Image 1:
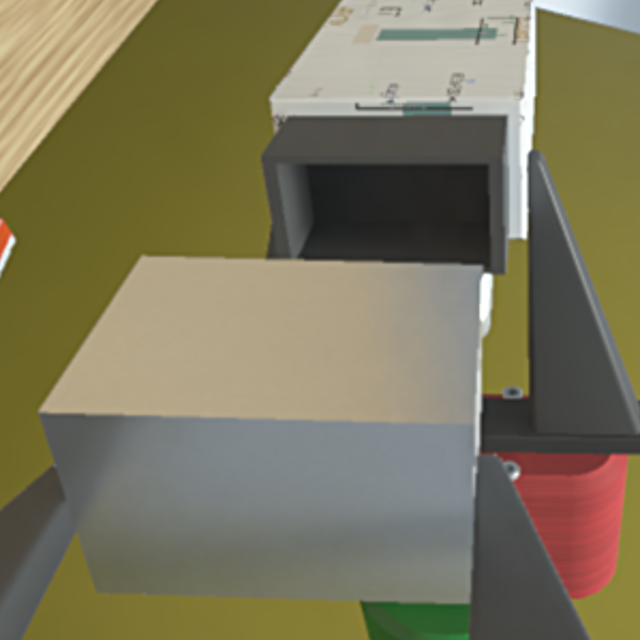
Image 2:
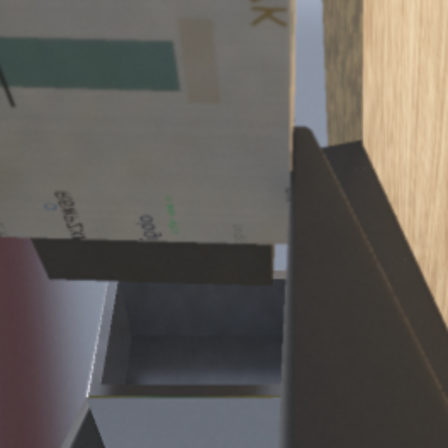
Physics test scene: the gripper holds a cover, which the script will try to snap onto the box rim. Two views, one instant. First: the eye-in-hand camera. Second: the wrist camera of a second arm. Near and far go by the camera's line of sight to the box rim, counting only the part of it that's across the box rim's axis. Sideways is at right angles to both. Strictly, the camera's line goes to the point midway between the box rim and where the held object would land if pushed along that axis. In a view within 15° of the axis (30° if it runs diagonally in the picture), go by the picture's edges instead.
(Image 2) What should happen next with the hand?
Swing the cover's back end 2° right, pivoting on its leading end. Roll it 3° counterclockwise, as seen from its back end. Move the cover 3 mm left and 6 mm farther from the camera. Then push it straight on.
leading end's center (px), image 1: [321, 345]
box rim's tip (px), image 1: [386, 217]
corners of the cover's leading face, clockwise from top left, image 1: [142, 255], [482, 264], [479, 426], [177, 418]
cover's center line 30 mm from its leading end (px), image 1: [275, 501]
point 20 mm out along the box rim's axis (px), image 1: [365, 280]
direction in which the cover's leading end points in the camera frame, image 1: [0.02, -0.57, 0.82]
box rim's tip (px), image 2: [170, 228]
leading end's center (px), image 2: [207, 328]
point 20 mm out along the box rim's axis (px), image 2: [181, 283]
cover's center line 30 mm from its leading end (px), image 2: [211, 387]
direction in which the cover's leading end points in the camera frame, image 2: [0.05, -0.72, -0.69]
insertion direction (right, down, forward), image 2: [0.01, -0.71, -0.70]
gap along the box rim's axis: 30 mm
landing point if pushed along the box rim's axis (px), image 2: [194, 251]
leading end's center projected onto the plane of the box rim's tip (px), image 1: [359, 241]

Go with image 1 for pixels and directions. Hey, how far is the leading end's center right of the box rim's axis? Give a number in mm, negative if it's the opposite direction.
-3
